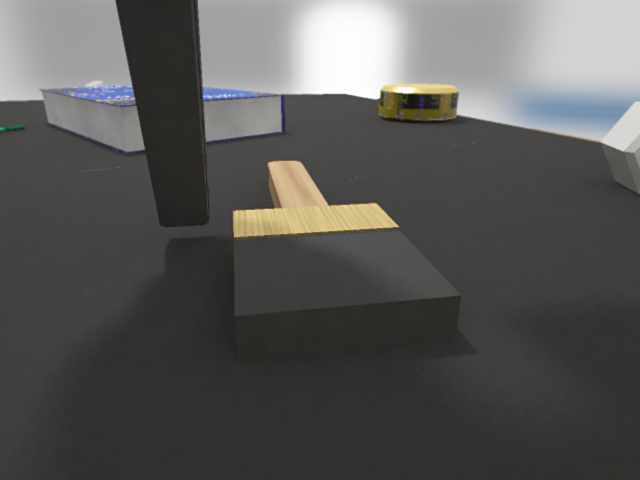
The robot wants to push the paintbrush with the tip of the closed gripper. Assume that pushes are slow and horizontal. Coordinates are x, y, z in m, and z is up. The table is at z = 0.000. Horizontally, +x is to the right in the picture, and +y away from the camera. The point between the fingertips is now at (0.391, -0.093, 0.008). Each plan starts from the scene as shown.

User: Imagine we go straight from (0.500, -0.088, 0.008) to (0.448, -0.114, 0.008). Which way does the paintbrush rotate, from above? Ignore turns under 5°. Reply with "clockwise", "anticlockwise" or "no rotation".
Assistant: clockwise

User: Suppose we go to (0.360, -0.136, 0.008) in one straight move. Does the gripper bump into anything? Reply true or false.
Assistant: false

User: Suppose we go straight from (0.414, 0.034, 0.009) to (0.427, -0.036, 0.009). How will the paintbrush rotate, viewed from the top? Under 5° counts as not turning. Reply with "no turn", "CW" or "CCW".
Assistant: no turn

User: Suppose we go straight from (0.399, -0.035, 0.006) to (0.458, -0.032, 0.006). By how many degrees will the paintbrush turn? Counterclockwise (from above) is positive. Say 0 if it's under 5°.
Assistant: -29

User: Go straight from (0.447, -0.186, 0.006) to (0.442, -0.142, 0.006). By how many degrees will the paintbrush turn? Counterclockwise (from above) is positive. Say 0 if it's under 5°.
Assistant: 0

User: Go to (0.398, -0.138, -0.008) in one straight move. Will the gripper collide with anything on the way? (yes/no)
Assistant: yes
